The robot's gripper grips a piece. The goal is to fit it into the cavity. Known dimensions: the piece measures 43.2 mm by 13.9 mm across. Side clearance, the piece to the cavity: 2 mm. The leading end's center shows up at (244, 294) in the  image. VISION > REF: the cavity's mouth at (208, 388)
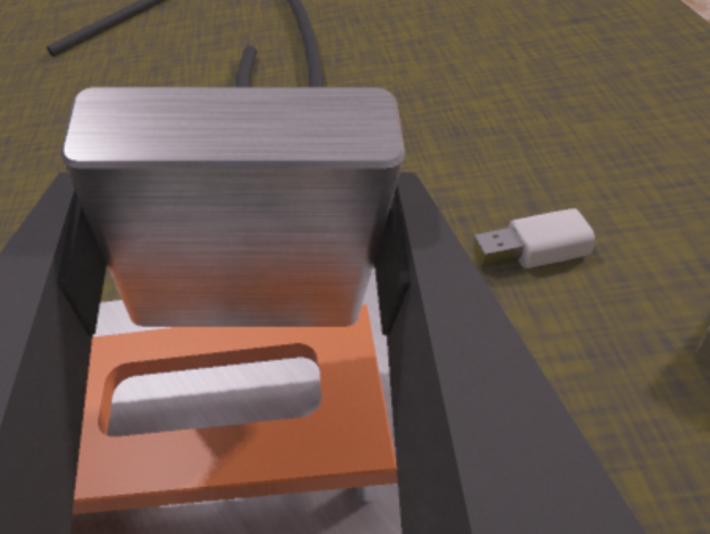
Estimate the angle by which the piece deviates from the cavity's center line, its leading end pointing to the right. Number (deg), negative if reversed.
-4

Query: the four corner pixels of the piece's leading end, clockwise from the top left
(139, 266), (351, 266), (356, 325), (132, 325)

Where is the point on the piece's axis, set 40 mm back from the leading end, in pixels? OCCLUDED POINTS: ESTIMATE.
(236, 161)

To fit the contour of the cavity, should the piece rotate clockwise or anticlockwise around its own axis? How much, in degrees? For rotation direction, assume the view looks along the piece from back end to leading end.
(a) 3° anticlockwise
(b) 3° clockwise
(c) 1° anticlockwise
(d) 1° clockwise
a

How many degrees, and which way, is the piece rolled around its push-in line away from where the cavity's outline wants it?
3° clockwise.

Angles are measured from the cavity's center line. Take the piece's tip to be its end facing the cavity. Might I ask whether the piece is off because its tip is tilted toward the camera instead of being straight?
No

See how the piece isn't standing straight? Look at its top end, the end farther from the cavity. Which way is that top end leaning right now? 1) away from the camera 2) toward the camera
2

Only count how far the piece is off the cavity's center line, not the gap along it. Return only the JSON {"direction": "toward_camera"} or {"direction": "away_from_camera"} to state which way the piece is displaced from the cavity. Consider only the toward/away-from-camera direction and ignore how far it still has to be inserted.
{"direction": "away_from_camera"}

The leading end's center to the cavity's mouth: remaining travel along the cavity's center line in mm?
21.8 mm

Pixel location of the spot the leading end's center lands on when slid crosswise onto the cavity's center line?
(183, 326)

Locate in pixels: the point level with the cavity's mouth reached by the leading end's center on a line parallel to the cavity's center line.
(262, 358)

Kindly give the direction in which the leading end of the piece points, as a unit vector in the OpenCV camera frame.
[0.00, 0.56, 0.83]

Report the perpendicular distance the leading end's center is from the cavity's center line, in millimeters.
13.1 mm
